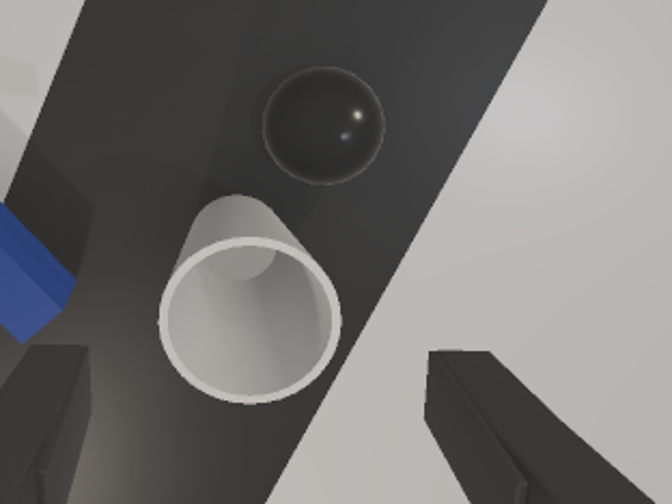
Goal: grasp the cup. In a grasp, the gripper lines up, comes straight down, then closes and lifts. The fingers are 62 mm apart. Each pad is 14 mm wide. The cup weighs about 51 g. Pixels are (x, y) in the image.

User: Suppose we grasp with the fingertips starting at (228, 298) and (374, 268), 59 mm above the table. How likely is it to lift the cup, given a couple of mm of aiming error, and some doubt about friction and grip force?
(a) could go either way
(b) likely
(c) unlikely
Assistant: b
